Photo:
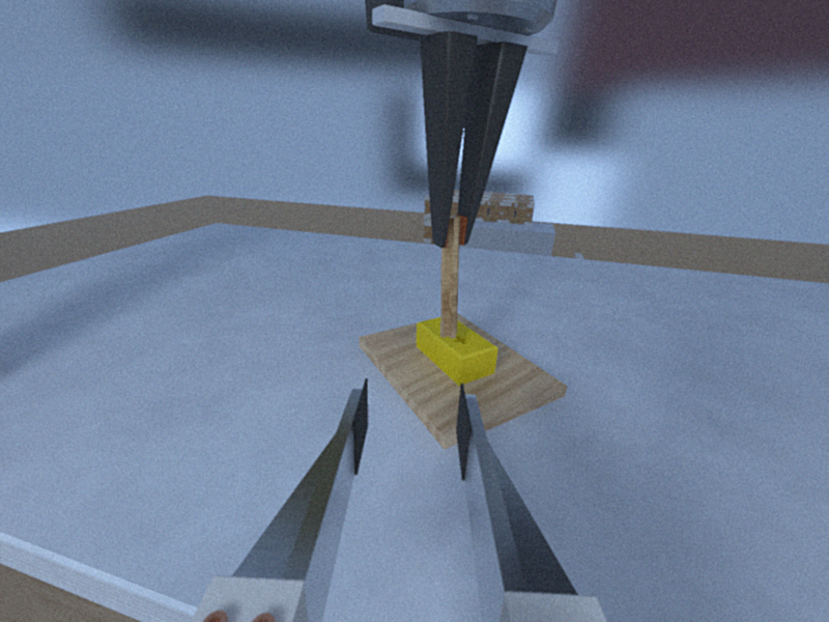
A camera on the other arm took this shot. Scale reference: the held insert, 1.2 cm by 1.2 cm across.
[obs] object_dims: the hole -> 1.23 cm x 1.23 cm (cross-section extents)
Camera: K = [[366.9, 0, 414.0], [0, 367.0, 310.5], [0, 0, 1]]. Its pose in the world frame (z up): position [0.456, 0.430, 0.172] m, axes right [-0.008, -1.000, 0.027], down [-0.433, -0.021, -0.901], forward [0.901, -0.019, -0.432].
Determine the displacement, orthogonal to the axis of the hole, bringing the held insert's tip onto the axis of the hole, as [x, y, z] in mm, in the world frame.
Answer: [7.9, -10.6, 0.0]
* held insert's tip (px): [448, 334]
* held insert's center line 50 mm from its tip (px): [450, 268]

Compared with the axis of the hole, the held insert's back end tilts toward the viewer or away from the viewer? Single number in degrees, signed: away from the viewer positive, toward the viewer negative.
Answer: +3

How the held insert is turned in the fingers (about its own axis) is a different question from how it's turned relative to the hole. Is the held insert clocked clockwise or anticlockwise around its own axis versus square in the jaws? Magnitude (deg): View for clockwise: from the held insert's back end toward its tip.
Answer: Unclear from this view: probably between 9° clockwise and 21° anticlockwise. A closer look or another angle would help.

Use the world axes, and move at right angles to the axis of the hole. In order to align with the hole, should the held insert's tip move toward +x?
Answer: yes
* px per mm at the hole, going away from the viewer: 0.7

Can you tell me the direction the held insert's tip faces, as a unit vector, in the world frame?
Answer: [-0.05, -0.05, -1.00]
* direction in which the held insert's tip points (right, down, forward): [0.02, 0.92, 0.39]

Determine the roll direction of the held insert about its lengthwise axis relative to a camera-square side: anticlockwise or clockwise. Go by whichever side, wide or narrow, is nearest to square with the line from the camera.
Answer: anticlockwise

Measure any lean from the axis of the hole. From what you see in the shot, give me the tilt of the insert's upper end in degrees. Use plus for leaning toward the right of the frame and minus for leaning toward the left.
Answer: -3°
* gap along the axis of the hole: 8.7 mm
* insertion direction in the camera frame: [-0.03, 0.90, 0.43]

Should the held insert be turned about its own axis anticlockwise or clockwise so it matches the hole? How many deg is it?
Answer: Hard to tell from this view: probably between 8° clockwise and 22° anticlockwise. I'd look again from closer, or from another side.
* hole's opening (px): [460, 339]

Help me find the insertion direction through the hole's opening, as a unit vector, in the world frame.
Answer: [0.00, 0.00, -1.00]

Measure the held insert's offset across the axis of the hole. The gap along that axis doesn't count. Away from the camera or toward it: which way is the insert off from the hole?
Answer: toward

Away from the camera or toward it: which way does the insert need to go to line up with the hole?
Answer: away
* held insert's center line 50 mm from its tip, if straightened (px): [453, 269]
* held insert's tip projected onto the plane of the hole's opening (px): [448, 345]

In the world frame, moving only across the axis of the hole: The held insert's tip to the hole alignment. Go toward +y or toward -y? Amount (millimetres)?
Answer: -y, 10.6 mm
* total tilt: 4°
